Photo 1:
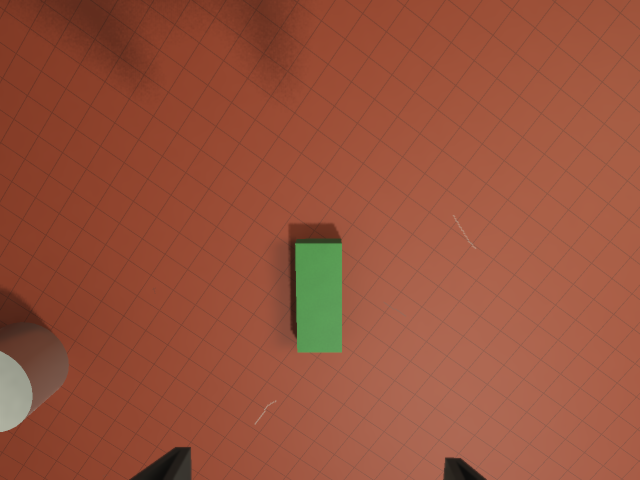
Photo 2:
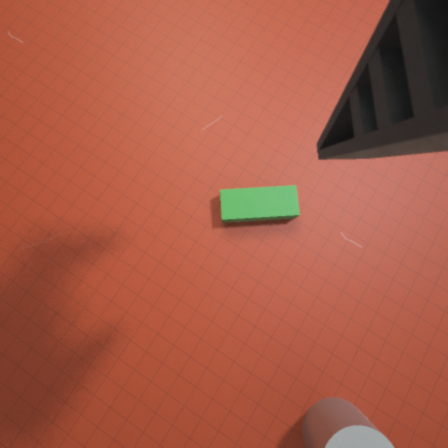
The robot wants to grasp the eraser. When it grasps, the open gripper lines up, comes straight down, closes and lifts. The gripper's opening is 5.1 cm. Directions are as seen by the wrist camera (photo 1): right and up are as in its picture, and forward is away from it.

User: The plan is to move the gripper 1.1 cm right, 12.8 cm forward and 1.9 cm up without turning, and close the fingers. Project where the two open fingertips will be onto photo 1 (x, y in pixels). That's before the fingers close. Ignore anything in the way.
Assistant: (288, 296) and (396, 300)

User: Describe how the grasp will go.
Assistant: It's held firmly, and lifts cleanly.

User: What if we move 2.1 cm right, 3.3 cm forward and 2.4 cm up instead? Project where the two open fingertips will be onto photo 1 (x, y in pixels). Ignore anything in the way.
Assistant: (302, 321) and (490, 328)

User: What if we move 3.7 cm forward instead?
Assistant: (227, 403) and (408, 410)

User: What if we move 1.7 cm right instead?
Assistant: (272, 466) and (525, 477)

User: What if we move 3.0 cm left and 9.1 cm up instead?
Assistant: (42, 19) and (293, 27)

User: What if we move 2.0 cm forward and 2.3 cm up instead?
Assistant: (213, 333) and (421, 341)

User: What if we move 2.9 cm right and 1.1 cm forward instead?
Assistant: (334, 442) and (559, 451)
